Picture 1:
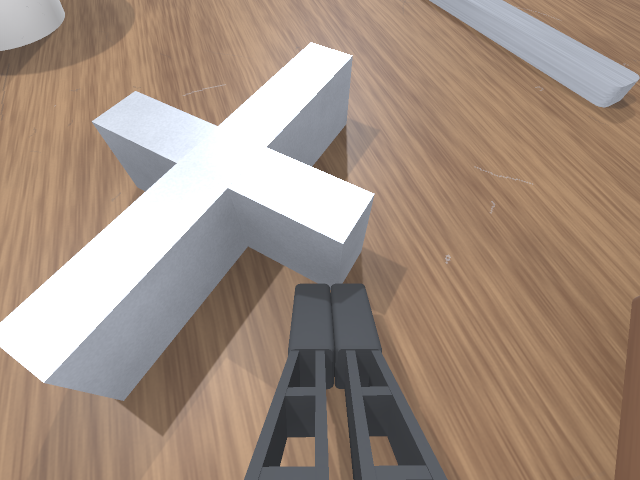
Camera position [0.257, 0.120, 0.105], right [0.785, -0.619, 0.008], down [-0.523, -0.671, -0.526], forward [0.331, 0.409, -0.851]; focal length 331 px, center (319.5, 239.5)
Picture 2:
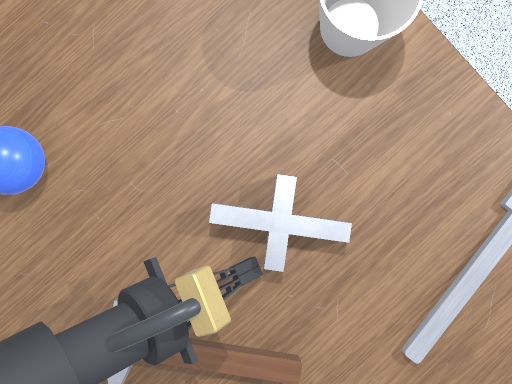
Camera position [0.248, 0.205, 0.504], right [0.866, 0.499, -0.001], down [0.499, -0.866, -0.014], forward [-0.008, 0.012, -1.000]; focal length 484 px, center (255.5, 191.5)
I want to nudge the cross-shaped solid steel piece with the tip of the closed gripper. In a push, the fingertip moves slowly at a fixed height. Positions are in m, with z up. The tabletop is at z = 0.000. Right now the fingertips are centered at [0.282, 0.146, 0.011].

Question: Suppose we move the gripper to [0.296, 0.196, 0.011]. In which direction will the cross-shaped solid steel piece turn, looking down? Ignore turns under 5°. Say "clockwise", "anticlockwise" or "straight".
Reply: anticlockwise

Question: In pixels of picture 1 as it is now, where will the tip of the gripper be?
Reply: [272, 179]

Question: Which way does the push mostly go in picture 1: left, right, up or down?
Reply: up
